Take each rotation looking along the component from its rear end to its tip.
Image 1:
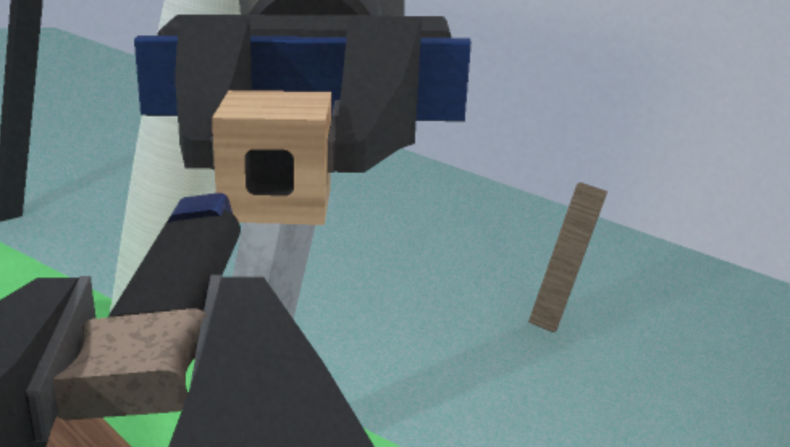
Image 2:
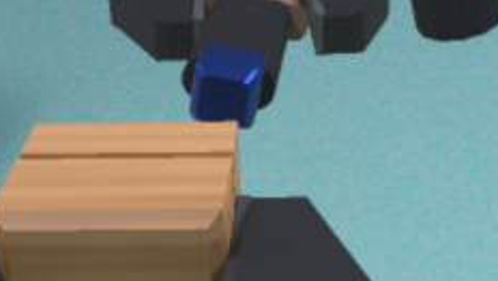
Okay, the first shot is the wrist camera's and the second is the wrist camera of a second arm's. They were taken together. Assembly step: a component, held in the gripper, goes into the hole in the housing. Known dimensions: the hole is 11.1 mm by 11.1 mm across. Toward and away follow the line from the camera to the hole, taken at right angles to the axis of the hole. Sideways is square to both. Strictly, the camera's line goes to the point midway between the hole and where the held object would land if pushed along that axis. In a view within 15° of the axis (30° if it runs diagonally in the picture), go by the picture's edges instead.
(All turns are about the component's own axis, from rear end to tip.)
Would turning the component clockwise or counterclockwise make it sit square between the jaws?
clockwise
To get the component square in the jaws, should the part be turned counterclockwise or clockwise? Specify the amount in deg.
clockwise, 11°
